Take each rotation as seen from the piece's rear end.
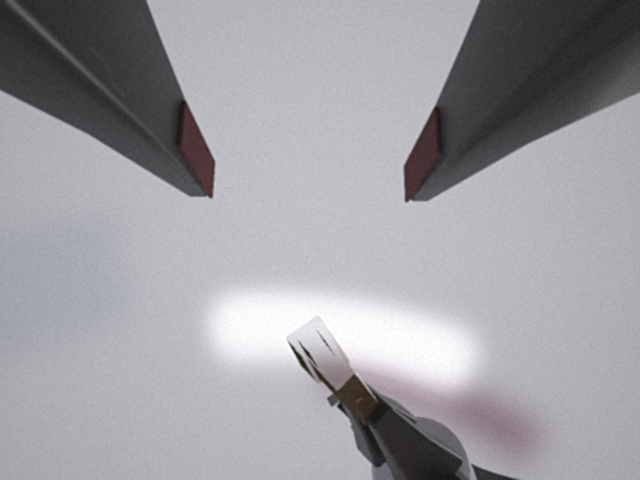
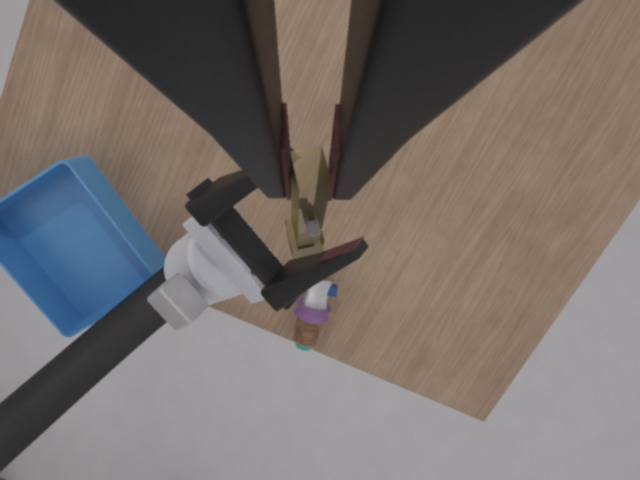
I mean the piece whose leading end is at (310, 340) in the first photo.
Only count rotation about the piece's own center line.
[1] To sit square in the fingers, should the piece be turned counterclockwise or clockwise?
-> clockwise
